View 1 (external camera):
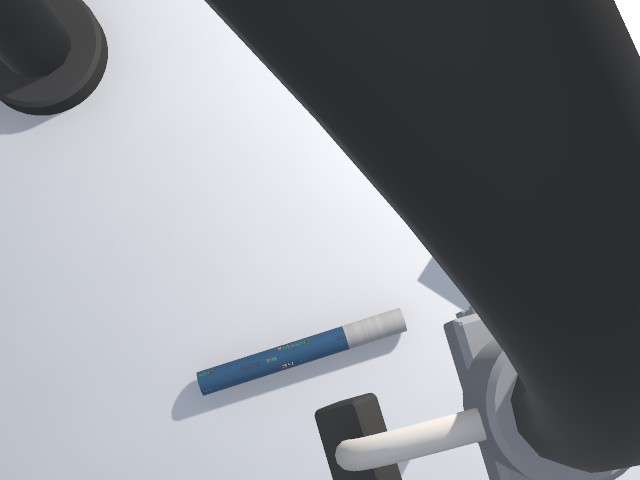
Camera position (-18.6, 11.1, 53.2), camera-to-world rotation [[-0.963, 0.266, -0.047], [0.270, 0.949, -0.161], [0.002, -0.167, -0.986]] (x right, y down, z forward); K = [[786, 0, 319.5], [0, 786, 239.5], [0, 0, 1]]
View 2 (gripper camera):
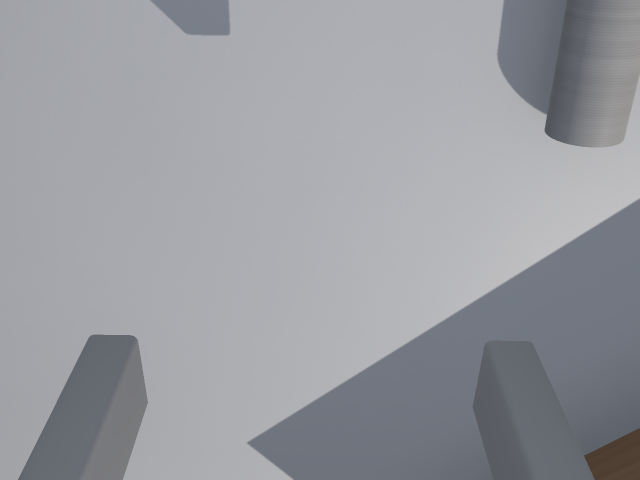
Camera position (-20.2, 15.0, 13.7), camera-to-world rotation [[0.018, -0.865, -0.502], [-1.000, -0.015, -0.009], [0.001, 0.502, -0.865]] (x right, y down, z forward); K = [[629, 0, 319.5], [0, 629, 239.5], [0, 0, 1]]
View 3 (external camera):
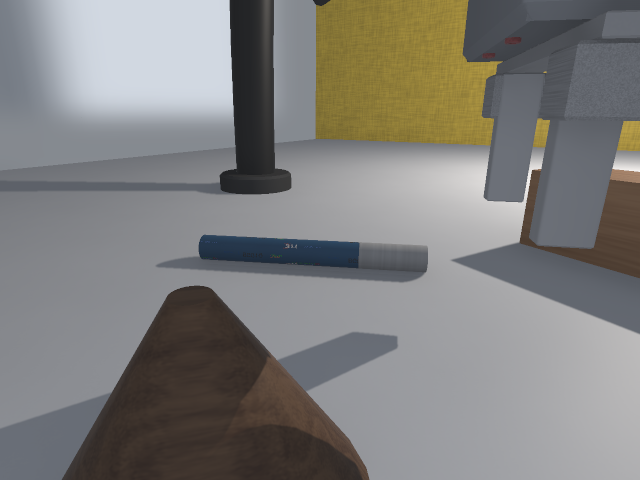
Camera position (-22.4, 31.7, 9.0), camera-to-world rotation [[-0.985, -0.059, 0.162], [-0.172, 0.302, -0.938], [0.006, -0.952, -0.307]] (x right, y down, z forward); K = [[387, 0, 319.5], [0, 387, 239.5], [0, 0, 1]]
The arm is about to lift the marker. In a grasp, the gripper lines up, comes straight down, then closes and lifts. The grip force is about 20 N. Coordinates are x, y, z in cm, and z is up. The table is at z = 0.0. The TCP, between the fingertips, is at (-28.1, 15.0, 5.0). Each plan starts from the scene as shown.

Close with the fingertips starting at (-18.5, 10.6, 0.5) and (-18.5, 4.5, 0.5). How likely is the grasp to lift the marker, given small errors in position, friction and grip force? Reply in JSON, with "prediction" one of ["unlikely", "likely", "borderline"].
{"prediction": "likely"}

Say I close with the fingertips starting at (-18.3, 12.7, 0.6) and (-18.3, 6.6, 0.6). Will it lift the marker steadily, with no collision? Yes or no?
Yes

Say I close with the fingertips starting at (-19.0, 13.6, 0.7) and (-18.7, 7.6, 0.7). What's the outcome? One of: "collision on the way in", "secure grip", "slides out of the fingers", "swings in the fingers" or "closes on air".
secure grip

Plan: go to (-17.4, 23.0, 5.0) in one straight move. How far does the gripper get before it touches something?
About 10.1 cm

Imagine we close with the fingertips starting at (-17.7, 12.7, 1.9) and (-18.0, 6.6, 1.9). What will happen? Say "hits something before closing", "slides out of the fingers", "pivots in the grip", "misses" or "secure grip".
misses

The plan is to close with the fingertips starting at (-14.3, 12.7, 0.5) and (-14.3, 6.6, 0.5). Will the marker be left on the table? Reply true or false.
false

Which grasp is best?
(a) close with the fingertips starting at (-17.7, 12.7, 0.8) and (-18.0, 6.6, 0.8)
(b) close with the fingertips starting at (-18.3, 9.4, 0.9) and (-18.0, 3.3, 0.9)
(a)

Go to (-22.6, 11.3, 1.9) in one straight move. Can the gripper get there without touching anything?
Yes.

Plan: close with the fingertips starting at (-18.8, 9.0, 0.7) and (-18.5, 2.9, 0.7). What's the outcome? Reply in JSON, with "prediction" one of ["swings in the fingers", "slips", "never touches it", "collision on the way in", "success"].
{"prediction": "collision on the way in"}

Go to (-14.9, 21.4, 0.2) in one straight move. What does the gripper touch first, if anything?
The cone
